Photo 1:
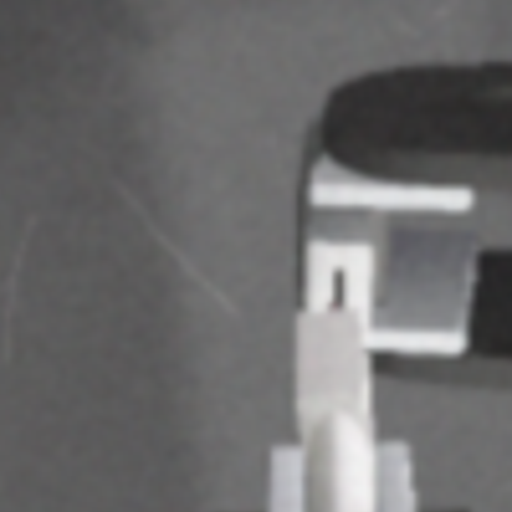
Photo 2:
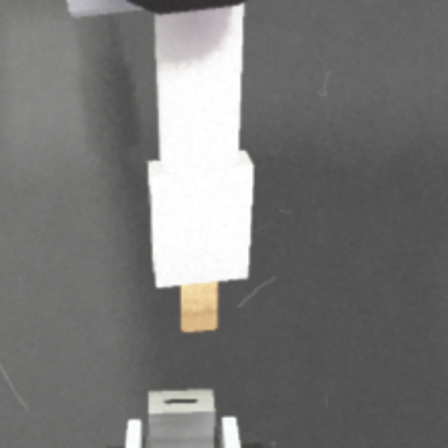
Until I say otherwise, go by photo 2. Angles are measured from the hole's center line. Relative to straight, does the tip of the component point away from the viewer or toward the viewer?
away

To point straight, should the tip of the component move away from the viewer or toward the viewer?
toward

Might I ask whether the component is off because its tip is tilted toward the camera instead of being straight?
No

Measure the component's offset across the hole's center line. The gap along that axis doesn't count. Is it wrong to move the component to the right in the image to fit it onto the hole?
Yes
